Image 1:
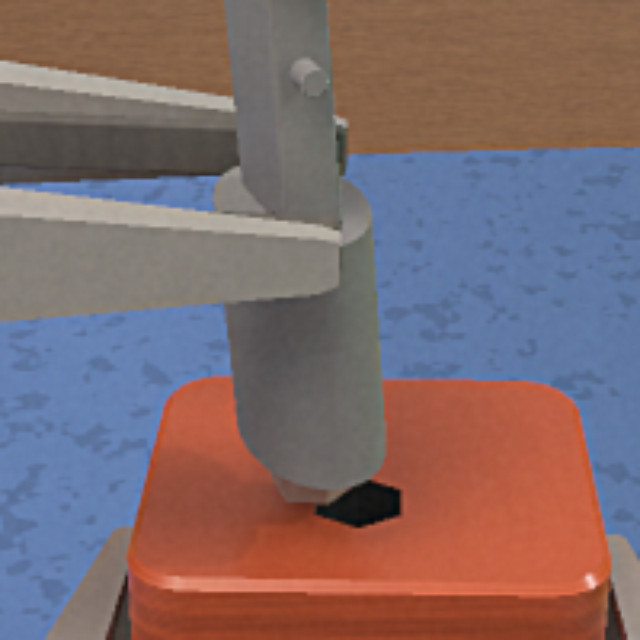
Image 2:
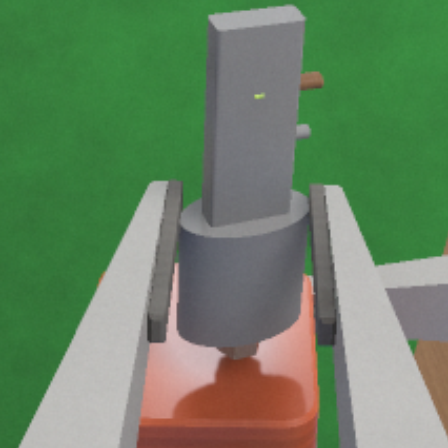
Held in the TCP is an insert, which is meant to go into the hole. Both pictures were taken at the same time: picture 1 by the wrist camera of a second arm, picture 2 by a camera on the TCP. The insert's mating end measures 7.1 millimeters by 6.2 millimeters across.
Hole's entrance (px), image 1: (358, 501)
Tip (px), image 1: (314, 483)
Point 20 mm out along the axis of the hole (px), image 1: (361, 276)
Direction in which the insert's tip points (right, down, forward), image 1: [0.05, 0.89, 0.45]
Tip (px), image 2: (238, 344)
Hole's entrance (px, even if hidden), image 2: (236, 338)
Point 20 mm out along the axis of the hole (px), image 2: (239, 227)
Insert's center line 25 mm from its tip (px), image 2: (246, 207)
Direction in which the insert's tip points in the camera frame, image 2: [-0.07, 0.87, 0.49]
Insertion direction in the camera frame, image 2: [-0.04, 0.90, 0.43]
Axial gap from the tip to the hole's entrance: 1.8 mm
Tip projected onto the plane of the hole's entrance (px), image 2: (237, 353)
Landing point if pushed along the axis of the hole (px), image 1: (314, 502)
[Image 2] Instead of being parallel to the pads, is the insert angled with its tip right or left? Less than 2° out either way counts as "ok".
ok
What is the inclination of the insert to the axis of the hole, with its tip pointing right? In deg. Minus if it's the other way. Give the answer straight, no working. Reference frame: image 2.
-1
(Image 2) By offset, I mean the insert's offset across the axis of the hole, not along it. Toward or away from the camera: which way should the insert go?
Away from the camera
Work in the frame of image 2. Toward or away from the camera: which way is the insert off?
Toward the camera
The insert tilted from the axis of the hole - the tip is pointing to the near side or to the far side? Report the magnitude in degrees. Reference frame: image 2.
4° to the far side
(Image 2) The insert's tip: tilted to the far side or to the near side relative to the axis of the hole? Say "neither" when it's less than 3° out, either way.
Far side
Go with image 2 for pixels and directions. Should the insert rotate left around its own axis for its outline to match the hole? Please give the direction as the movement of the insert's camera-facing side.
Yes
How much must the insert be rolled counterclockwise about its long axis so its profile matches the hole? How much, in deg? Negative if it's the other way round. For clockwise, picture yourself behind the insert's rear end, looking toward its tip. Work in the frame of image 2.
-21
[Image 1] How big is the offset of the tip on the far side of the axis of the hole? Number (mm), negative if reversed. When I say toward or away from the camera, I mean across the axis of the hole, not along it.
-0.2
